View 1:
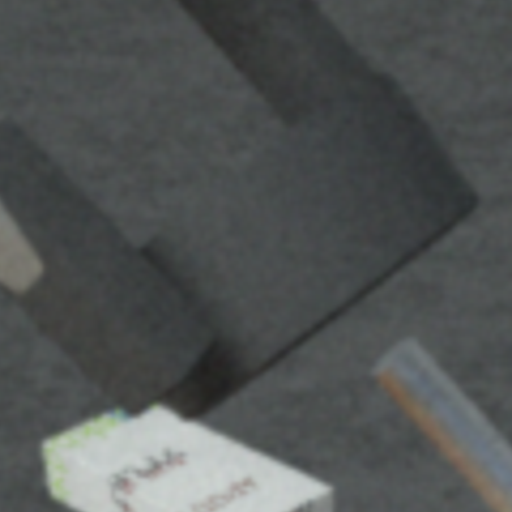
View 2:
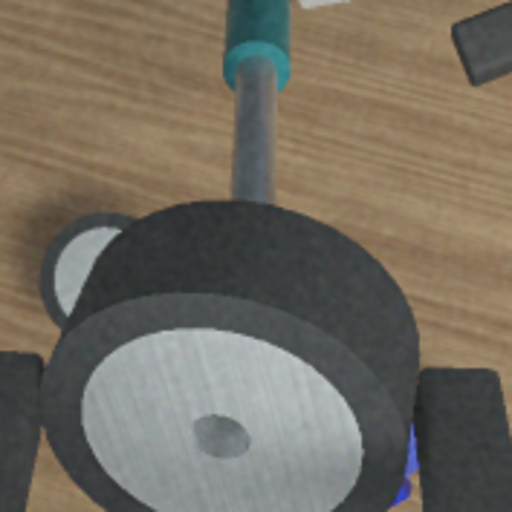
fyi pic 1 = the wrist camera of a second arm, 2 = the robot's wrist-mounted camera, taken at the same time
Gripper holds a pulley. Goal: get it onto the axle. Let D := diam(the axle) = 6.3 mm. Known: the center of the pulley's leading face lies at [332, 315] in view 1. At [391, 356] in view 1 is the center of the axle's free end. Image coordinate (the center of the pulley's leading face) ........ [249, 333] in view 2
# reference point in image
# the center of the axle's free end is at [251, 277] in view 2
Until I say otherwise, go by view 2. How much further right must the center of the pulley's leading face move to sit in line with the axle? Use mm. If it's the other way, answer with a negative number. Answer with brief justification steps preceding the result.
Leading end at [249, 333], axle at [251, 277]
Gap along the axis ≈ 7.5 mm
Pushed straight on, it lands at [250, 291]
Its miss has a component of 0.3 px left
Scale that way ≈ 8.17 px/mm
Offset = 0.3 / 8.17 = 0.0 mm
So: 0.0
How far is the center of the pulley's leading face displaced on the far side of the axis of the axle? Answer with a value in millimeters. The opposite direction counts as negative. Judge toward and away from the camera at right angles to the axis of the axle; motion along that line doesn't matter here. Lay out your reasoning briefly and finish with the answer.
View 2: leading end at [249, 333], axle at [251, 277]
View 1: leading end at [332, 315], axle at [391, 356]
Let g be the gap along the axis, d the offset away from view 2's camera, and s the offset to the right in view 2
s ≈ 0.0 mm
In view 2 it looks 6.5 mm out along the axis: 0.65 g + 0.76 d = 6.5
In view 1 it looks 7.6 mm out along the axis: 0.98 g + 0.12 d - 0.16 s = 7.6
Solving: g = 7.5 mm, d = 2.1 mm
So: +2.1
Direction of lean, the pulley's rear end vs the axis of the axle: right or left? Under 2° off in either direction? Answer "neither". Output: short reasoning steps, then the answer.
Leading end at [249, 333]
10 mm back along its center line: [232, 392]
If it were straight, that would be at [247, 394]
The difference has a component of 15.2 px left
At about 8.94 px/mm, that's 15.2 / 8.94 = 1.7 mm
Its rear end leans asin(1.7 / 10) = 10° that way, so its leading end points right
So: left
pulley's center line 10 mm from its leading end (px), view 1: [277, 241]
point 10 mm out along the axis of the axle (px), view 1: [329, 289]
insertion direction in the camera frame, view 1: [0.67, 0.69, 0.28]
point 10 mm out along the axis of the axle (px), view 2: [249, 334]
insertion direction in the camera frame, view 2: [0.00, -0.55, 0.84]
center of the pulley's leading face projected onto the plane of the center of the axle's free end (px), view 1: [378, 365]
